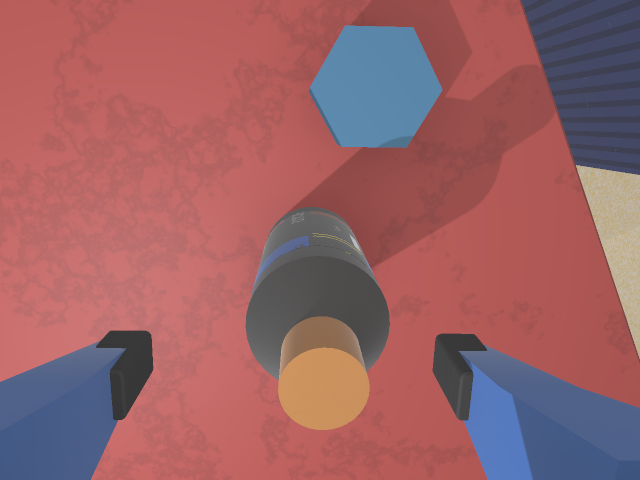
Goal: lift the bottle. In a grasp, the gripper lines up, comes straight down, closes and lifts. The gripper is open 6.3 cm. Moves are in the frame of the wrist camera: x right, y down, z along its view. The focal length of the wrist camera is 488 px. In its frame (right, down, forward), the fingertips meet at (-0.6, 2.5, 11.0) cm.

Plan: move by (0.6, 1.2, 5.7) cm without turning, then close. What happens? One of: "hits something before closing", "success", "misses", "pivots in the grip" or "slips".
success

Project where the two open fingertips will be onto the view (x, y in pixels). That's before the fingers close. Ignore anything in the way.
(228, 348) and (412, 349)
